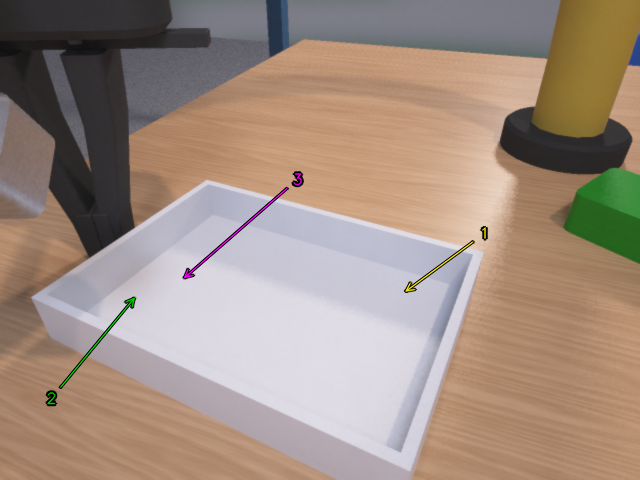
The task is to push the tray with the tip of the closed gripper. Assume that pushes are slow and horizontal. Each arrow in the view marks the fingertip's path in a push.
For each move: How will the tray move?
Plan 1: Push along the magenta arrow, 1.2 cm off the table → It slides, and turns counterclockwise by about 35° (seen from above).
